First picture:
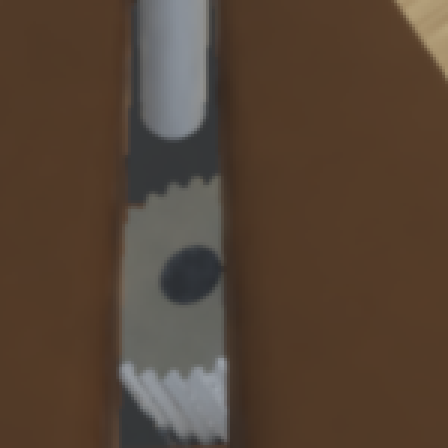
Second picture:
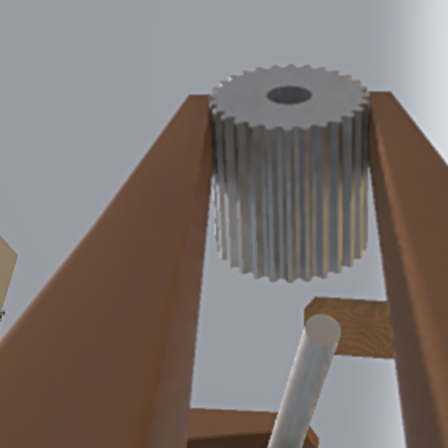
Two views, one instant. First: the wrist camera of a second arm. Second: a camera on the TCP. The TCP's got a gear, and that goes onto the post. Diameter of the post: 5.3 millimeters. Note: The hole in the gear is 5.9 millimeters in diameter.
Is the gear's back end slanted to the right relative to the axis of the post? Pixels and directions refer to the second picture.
no
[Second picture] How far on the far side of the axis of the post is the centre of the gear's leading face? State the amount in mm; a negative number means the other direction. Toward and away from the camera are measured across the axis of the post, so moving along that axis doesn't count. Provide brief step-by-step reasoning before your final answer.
The second picture: leading end at (291, 240), post at (322, 329)
The first picture: leading end at (190, 274), post at (173, 109)
Let g be the gap along the axis, d the offset away from the second picture's camera, and s the offset to the right in the second picture
s ≈ -7.7 mm
In the second picture it looks 9.8 mm out along the axis: 0.57 g + 0.82 d + 0.03 s = 9.8
In the first picture it looks 1.5 mm across the axis (right is positive): 0.98 d - 0.18 s = 1.5
Solving: g = 17.4 mm, d = 0.1 mm
So: 0.1
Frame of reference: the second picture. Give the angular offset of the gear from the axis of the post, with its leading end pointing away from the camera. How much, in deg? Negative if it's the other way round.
-19
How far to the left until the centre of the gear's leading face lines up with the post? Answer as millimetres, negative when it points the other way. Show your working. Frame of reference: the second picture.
Leading end at (291, 240), post at (322, 329)
Gap along the axis ≈ 17.4 mm
Pushed straight on, it lands at (272, 313)
Its miss has a component of 53.0 px to the left
Scale that way ≈ 6.92 px/mm
Offset = 53.0 / 6.92 = 7.7 mm
So: -7.7
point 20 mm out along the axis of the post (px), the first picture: (173, 206)
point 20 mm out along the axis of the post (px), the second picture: (350, 246)
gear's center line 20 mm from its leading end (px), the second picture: (289, 105)
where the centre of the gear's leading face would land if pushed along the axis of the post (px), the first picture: (192, 193)
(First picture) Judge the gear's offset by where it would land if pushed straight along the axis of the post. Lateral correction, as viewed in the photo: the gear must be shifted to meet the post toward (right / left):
Left
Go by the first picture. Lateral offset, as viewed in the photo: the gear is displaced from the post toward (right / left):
Right
